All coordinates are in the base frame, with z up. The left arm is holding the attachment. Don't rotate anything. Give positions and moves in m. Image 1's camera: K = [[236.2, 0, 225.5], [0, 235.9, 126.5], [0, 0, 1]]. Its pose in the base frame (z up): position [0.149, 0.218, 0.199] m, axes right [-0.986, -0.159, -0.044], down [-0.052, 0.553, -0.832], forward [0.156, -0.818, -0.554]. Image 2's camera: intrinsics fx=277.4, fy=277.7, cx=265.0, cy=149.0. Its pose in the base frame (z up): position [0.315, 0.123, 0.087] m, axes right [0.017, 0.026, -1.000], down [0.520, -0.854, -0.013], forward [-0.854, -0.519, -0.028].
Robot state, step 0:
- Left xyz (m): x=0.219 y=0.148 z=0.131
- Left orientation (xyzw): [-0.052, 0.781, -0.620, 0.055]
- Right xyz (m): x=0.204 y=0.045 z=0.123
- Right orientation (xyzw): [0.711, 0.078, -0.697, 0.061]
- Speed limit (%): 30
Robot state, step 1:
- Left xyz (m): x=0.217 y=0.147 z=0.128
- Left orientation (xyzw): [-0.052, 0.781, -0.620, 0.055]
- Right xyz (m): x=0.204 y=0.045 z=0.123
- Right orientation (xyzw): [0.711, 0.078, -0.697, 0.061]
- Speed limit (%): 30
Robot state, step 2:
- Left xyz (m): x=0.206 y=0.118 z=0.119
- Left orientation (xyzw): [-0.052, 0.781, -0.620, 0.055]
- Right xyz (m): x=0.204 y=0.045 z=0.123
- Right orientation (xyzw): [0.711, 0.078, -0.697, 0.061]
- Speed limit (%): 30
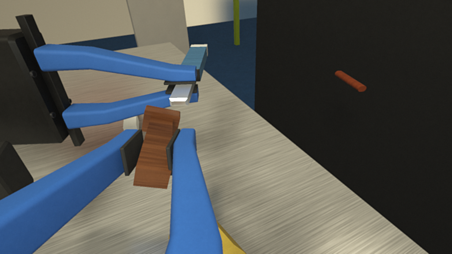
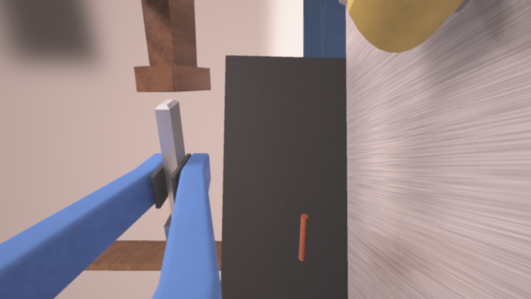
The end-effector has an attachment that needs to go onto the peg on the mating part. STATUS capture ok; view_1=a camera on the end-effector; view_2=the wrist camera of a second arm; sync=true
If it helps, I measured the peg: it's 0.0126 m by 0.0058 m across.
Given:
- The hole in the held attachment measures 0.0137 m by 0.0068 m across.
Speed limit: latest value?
30%
